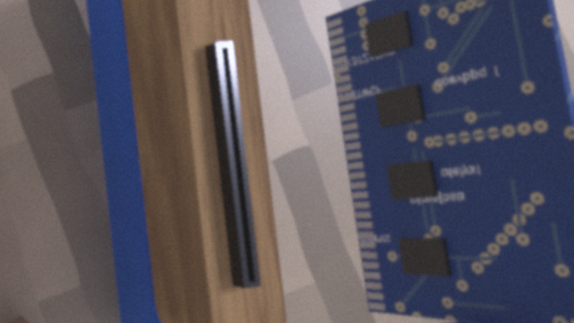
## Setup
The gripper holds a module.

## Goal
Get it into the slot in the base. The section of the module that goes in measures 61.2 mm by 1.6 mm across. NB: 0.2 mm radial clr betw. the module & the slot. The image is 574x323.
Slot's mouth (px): (238, 163)
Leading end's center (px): (348, 159)
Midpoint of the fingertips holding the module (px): (459, 141)
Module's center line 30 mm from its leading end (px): (500, 139)
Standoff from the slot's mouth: 38.5 mm
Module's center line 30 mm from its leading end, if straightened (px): (490, 154)
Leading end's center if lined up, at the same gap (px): (354, 159)
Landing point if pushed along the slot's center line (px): (233, 164)
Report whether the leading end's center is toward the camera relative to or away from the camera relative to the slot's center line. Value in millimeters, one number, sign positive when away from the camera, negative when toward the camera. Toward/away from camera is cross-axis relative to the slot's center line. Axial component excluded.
-1.4
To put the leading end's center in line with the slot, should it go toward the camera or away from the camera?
Away
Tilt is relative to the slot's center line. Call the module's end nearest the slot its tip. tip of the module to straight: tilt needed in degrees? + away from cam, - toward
+5°
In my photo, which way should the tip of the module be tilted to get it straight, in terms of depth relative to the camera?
Away from the camera
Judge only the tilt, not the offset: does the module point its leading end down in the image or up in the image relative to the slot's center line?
Down
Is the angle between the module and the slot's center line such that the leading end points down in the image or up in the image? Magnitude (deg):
Down, 5°
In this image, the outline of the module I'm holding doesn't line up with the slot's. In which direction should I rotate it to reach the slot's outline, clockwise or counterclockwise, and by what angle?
Counterclockwise, 3°.
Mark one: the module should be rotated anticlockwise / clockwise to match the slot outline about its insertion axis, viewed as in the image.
anticlockwise
